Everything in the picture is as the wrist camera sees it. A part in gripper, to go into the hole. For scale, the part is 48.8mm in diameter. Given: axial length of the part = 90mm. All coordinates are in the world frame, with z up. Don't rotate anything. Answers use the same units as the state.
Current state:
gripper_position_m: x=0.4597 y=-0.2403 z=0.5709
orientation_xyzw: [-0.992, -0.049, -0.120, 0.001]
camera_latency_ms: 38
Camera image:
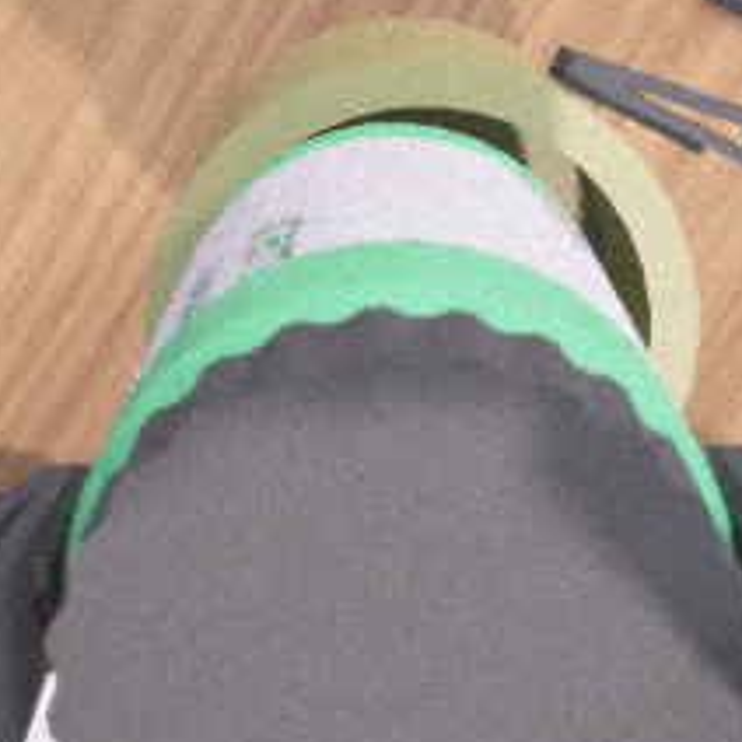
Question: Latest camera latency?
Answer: 38 ms
